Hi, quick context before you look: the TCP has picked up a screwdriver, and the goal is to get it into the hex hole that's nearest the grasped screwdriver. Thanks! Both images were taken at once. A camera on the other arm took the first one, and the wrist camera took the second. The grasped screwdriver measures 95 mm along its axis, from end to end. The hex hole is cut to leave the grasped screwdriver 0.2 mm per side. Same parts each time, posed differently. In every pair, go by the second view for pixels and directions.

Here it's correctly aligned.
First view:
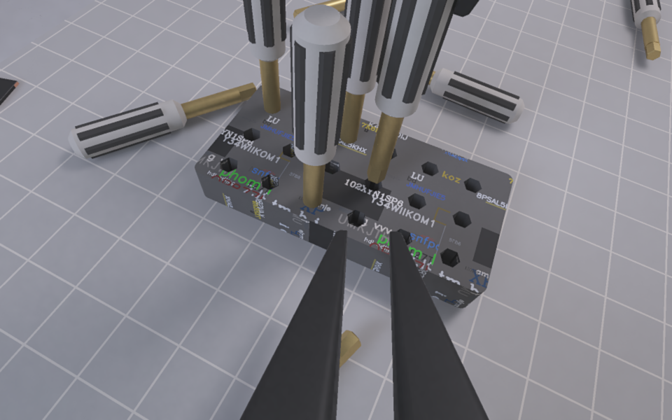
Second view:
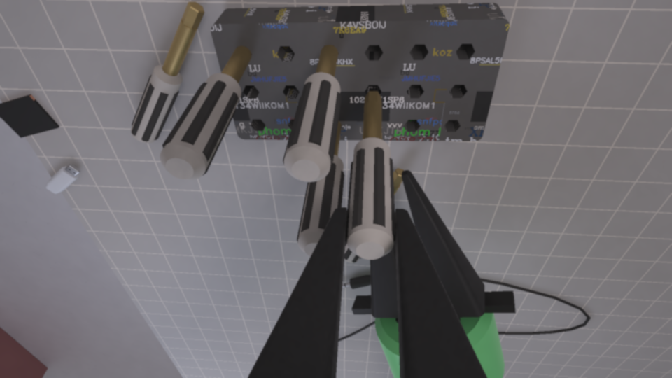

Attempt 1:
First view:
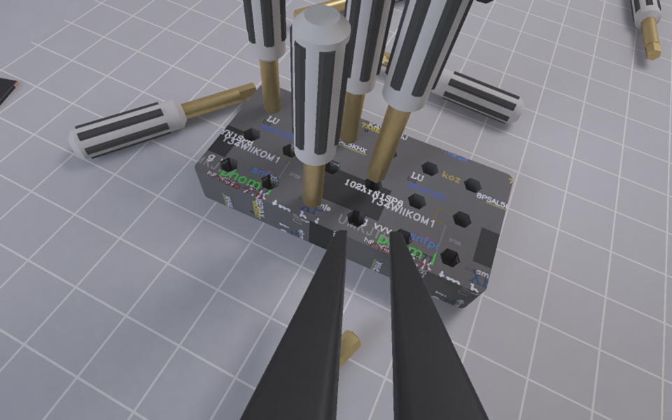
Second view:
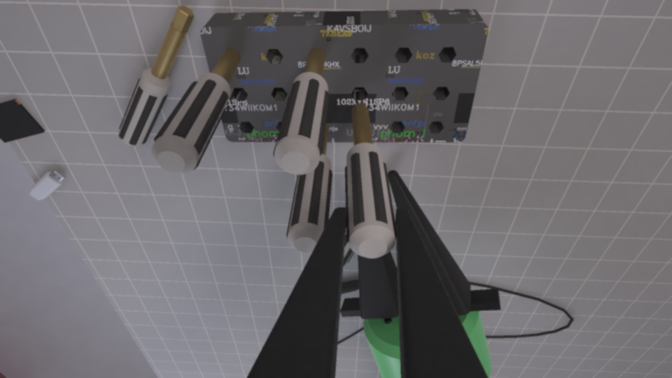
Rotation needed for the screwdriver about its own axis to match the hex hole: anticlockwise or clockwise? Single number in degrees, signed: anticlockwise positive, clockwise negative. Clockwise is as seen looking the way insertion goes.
+2
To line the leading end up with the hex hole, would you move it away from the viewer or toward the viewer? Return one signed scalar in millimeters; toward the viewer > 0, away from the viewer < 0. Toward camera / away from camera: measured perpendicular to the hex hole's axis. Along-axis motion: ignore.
+3.2
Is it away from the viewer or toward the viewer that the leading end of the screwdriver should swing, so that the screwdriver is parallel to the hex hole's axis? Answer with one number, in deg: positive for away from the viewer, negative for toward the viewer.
-3
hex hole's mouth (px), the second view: (359, 93)
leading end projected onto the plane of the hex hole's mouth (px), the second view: (359, 99)
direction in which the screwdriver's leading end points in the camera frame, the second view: [0.00, -0.62, 0.78]
